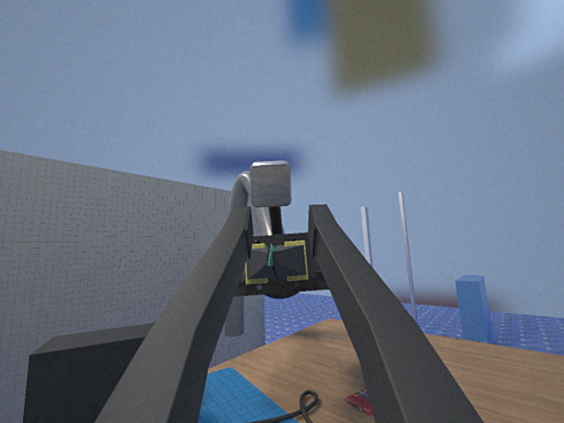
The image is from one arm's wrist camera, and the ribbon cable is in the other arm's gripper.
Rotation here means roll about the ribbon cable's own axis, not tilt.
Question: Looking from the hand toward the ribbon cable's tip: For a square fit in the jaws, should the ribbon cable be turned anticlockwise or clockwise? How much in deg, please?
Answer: 11.4 degrees clockwise

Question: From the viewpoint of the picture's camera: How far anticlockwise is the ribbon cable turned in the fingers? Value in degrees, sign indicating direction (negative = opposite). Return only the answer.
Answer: -11.4

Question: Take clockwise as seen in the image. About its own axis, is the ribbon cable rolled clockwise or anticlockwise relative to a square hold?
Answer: clockwise

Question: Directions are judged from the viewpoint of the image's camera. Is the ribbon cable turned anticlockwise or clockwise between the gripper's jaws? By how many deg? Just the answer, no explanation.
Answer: 11.4 degrees clockwise
